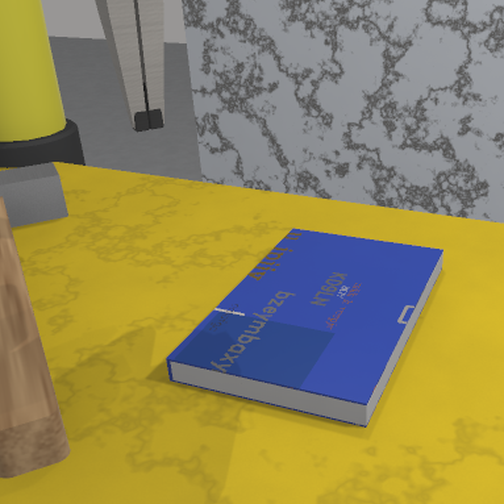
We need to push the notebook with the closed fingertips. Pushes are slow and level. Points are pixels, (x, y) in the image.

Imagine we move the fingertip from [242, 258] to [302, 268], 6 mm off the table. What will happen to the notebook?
It slides, and turns clockwise by about 15° (seen from above).
